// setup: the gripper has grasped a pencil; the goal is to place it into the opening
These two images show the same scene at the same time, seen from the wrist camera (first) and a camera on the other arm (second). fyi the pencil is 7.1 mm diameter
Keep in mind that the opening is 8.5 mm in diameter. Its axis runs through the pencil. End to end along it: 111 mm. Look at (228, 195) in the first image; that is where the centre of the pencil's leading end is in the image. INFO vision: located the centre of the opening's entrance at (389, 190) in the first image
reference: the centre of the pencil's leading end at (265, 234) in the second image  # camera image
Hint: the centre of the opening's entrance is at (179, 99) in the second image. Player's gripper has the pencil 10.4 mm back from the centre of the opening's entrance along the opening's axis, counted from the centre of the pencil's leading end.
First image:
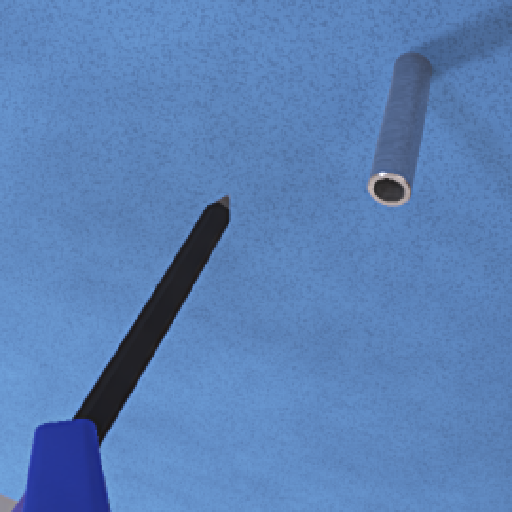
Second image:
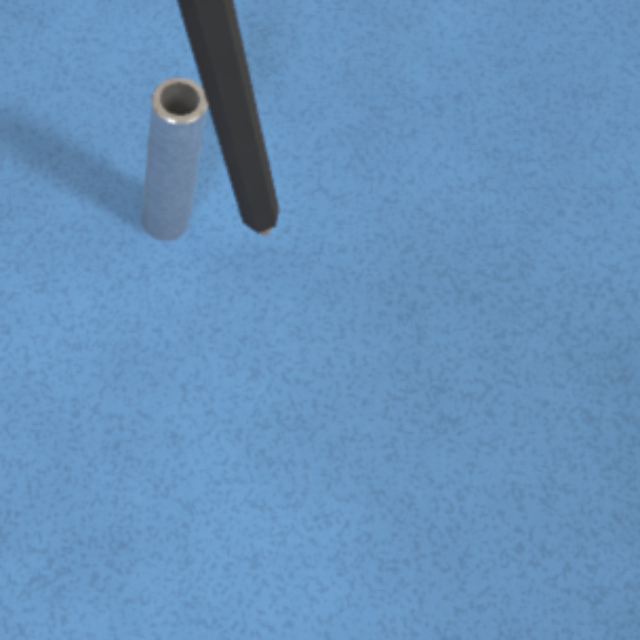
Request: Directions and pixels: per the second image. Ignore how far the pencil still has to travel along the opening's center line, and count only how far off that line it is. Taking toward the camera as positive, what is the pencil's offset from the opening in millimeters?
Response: 34.2 mm
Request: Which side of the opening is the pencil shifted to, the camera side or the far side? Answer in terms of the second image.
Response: The camera side, 34.2 mm.
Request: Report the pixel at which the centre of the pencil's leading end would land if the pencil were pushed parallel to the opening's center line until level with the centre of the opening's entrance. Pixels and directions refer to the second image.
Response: (258, 260)
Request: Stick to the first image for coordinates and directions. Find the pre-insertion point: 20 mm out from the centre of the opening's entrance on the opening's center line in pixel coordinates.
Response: (375, 249)
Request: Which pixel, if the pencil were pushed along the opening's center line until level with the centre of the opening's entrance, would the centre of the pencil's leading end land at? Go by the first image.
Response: (240, 167)
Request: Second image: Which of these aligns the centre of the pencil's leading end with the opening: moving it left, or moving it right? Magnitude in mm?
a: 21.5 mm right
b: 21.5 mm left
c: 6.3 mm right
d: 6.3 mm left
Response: b
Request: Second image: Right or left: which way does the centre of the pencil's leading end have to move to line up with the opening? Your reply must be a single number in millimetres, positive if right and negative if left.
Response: -21.5
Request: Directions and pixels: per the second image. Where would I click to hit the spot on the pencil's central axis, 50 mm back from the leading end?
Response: (232, 103)
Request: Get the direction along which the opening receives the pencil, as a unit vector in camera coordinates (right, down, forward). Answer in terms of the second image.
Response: [-0.01, 0.49, 0.87]
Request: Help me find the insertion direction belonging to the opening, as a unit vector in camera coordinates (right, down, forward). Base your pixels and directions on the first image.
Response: [0.42, -0.77, 0.48]
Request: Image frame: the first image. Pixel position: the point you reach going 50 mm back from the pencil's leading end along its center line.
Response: (156, 316)
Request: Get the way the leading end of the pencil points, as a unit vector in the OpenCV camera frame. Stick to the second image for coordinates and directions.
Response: [0.22, 0.41, 0.88]
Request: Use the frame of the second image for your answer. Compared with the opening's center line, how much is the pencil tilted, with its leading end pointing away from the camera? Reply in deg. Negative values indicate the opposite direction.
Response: +7
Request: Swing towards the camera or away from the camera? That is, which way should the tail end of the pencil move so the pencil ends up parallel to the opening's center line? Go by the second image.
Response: away
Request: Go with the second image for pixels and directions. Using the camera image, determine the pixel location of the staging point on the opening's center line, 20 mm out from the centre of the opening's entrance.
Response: (186, 40)
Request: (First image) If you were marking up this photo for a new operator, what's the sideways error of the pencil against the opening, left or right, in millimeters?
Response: Left, 39.2 mm
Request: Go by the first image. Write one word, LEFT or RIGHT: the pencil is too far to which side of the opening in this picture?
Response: LEFT
